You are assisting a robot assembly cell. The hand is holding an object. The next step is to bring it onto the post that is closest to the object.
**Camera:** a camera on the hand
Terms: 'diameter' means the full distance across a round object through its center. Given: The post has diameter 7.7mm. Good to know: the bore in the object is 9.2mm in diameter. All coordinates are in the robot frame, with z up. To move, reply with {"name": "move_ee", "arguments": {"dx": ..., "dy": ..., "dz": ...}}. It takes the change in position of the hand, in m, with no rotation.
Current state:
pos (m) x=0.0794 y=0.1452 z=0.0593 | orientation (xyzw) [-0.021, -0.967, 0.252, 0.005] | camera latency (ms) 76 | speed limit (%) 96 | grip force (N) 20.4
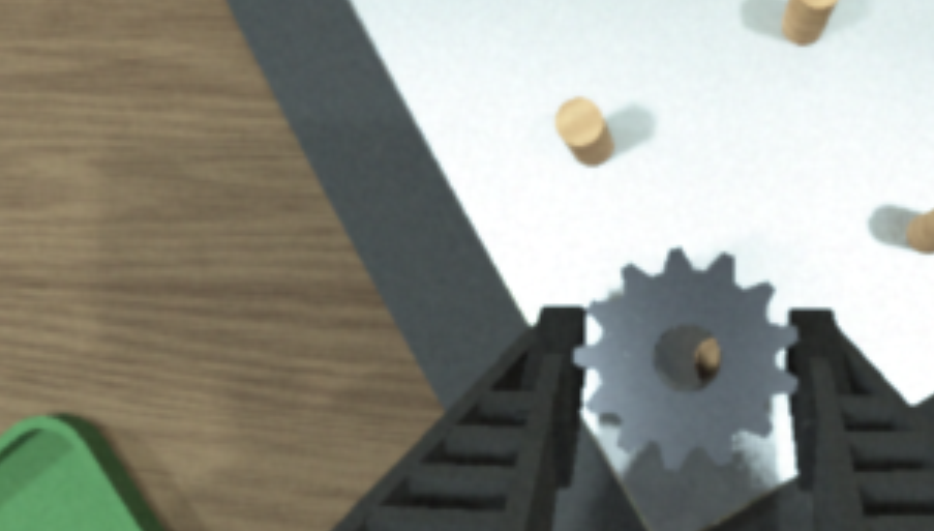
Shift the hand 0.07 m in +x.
{"name": "move_ee", "arguments": {"dx": 0.0700, "dy": 0.0000, "dz": 0.0000}}
